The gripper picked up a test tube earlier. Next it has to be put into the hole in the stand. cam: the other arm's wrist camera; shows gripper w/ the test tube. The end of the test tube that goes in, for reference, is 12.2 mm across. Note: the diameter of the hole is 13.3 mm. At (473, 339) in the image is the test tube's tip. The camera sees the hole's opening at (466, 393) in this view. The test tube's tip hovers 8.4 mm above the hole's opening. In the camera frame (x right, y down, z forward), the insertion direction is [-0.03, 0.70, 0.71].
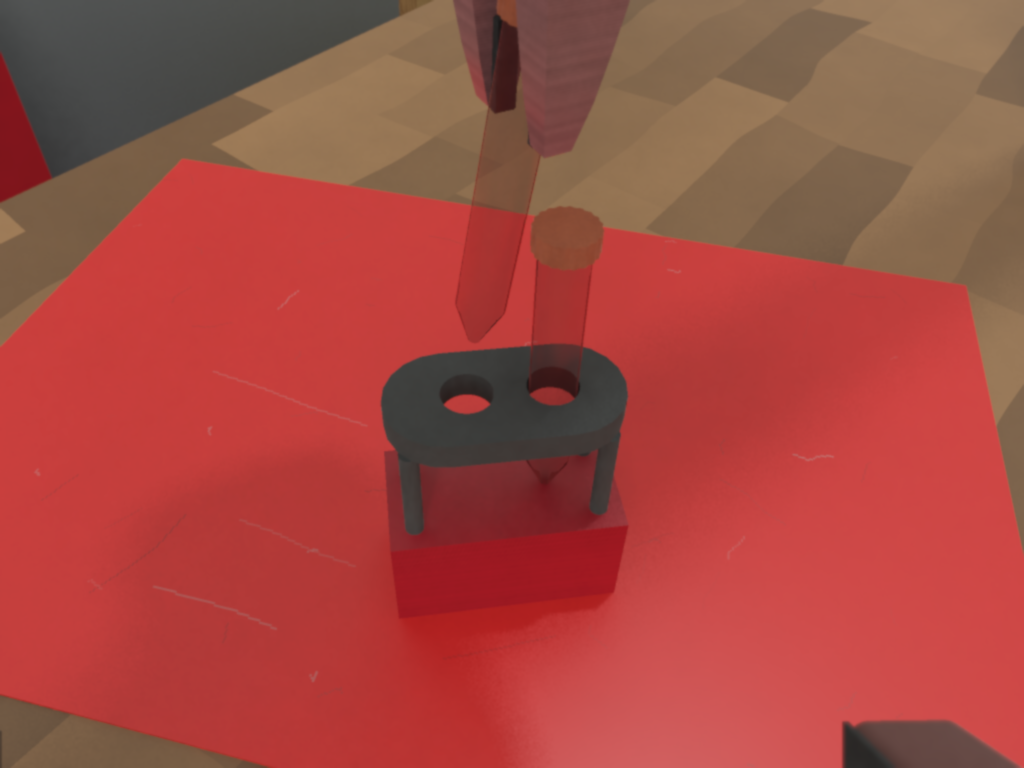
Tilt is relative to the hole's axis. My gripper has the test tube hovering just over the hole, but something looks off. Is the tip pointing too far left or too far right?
Too far left.
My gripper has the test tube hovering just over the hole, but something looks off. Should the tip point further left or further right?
Further right.
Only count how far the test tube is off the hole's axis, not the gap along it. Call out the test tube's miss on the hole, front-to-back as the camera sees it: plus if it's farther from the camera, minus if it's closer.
+10 mm
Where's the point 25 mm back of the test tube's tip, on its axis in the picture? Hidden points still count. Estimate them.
(490, 257)
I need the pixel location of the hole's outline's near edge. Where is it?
(466, 413)
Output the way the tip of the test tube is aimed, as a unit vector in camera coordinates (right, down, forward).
[-0.18, 0.70, 0.69]
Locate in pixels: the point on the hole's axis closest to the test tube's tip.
(466, 368)
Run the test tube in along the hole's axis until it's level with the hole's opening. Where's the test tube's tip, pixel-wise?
(474, 363)
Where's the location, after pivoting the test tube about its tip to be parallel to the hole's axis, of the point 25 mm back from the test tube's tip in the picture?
(473, 256)
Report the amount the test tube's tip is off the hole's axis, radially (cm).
1.0
